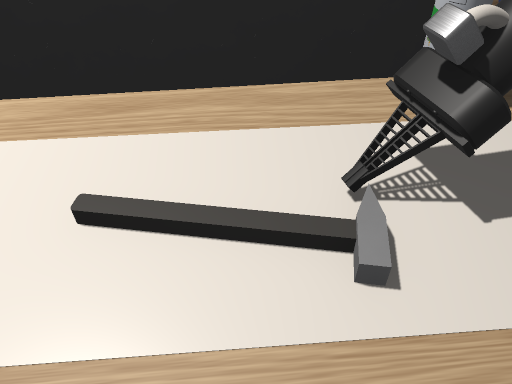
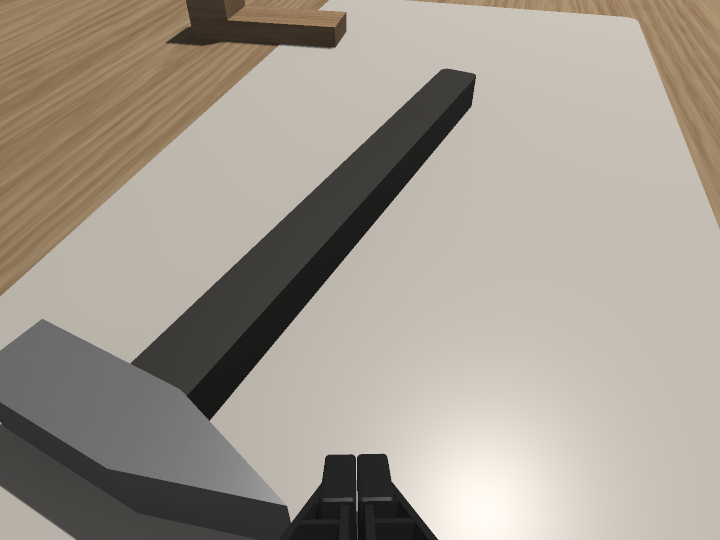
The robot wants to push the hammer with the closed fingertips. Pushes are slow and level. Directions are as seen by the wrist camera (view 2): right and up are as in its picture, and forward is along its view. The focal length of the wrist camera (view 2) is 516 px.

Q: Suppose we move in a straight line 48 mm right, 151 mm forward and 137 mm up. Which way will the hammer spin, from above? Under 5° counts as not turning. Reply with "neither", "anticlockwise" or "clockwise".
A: neither

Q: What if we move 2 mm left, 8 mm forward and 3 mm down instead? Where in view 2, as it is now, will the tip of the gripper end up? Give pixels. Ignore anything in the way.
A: [350, 478]

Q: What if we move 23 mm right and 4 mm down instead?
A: [458, 494]
